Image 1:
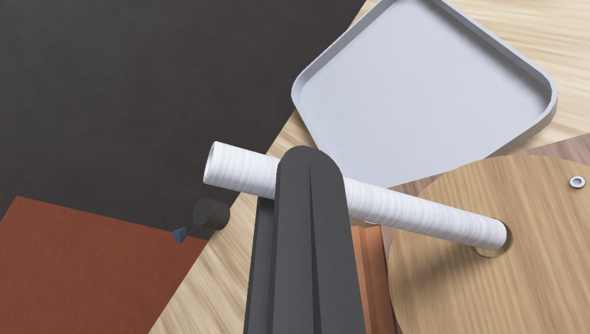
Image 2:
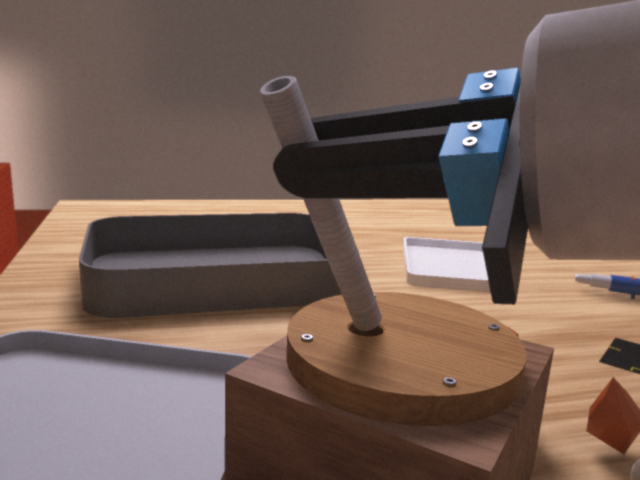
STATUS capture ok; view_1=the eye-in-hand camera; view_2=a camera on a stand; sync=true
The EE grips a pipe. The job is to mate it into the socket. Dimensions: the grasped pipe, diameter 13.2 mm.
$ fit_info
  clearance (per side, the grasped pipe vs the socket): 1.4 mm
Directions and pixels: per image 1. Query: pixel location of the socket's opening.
(488, 237)

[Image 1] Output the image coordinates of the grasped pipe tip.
(491, 234)

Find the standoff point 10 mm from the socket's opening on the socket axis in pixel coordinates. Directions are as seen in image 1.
(484, 232)

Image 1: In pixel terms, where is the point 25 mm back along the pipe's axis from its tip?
(446, 222)

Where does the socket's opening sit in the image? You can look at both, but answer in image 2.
(366, 328)

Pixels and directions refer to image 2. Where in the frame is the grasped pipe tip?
(367, 319)

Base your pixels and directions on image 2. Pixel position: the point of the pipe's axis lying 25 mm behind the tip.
(352, 280)

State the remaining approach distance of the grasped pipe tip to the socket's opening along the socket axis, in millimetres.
3.5 mm

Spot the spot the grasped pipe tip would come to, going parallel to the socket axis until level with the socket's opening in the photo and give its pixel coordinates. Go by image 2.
(367, 326)

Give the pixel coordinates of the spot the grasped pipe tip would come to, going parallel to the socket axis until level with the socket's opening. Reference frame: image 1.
(493, 236)

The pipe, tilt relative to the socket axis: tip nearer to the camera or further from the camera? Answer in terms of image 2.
Further

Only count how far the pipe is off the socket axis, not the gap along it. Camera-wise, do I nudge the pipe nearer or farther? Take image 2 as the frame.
nearer

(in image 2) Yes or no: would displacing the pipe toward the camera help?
Yes
